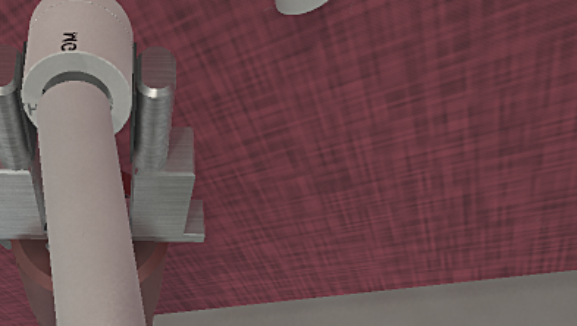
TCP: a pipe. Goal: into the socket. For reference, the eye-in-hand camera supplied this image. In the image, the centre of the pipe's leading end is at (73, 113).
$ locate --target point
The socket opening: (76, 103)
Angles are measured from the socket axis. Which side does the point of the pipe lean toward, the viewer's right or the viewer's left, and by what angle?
The viewer's left, 9°
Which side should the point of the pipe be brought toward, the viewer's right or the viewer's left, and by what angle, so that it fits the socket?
The viewer's right, 9°
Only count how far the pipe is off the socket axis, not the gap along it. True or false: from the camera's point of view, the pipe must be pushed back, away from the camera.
True
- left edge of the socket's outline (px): (41, 98)
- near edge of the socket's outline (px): (79, 71)
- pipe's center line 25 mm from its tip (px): (82, 179)
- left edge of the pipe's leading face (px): (35, 113)
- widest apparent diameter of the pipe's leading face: 74 px
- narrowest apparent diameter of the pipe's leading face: 60 px
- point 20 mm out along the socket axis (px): (73, 151)
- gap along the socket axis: 1.19 cm
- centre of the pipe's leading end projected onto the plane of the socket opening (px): (75, 84)
